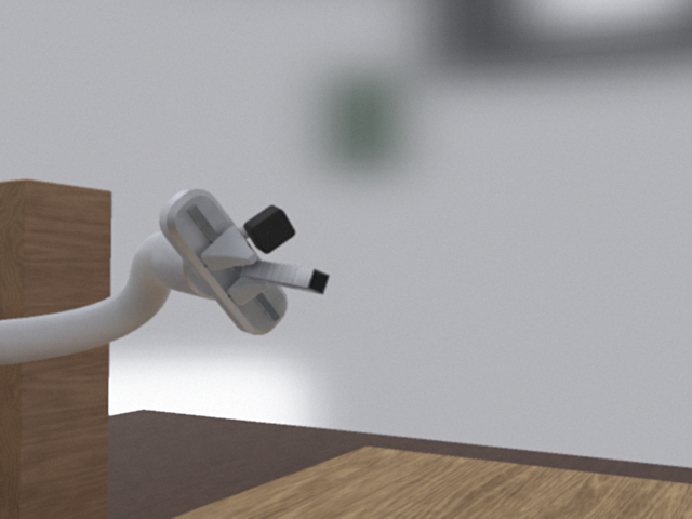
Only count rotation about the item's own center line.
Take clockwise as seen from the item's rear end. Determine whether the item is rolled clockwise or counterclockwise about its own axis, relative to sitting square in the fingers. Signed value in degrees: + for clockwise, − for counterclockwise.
29
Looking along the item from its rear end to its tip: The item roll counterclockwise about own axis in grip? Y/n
no
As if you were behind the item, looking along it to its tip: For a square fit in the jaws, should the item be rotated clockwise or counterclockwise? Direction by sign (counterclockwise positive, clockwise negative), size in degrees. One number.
29
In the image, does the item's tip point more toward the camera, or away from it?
toward
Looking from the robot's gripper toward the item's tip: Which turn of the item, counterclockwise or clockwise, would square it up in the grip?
counterclockwise
